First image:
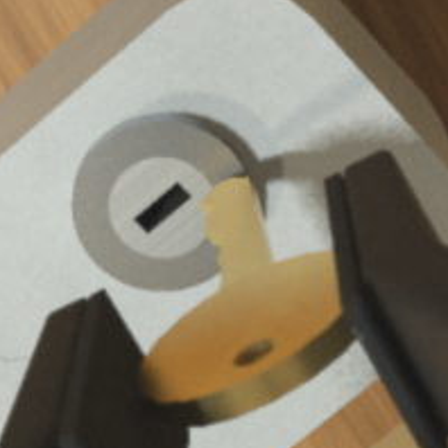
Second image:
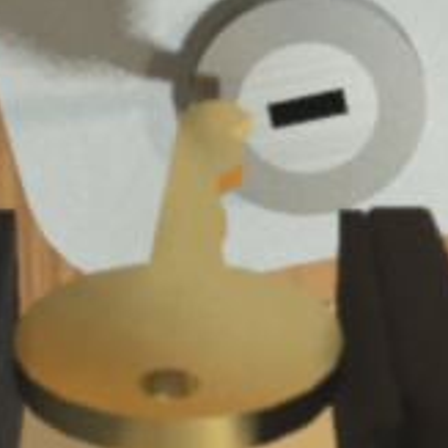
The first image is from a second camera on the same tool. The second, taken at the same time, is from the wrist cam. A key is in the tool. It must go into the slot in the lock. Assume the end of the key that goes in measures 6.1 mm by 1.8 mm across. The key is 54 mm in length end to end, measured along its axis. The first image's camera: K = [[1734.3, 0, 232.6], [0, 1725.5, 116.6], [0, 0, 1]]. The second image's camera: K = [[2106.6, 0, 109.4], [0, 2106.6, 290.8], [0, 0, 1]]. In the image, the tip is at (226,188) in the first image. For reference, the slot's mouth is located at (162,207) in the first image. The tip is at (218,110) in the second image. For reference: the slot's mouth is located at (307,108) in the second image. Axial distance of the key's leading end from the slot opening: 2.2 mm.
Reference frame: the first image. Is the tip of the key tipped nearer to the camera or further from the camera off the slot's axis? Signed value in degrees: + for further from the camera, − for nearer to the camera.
2
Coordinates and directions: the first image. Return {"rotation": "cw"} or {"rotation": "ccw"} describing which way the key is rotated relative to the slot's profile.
{"rotation": "cw"}
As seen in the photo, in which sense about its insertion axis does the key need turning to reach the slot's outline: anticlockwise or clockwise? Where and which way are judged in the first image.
anticlockwise
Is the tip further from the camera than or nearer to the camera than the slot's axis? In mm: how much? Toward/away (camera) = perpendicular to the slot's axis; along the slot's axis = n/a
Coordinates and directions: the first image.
nearer, 3.2 mm
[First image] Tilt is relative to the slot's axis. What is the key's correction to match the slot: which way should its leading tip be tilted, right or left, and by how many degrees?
Right, 3 degrees
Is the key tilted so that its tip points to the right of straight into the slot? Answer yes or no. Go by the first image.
no
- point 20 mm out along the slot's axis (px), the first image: (158,274)
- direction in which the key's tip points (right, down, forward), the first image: [-0.06, -0.26, 0.96]
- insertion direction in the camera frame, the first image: [-0.02, -0.29, 0.96]
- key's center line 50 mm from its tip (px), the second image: (168,406)
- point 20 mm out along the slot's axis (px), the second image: (315,206)
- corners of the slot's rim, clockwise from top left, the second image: (265,103), (343,87), (349,113), (272,129)
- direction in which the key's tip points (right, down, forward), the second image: [0.11, -0.46, 0.88]
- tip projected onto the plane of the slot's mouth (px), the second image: (218,100)
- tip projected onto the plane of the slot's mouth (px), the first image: (225,182)
